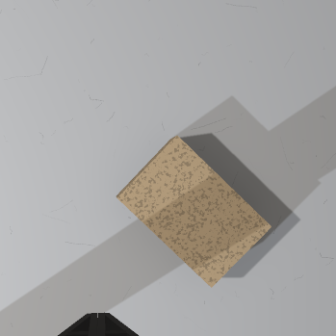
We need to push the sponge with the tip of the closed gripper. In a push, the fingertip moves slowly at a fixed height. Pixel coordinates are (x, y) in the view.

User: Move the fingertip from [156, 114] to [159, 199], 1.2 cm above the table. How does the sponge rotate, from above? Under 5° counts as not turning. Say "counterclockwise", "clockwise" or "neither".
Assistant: counterclockwise
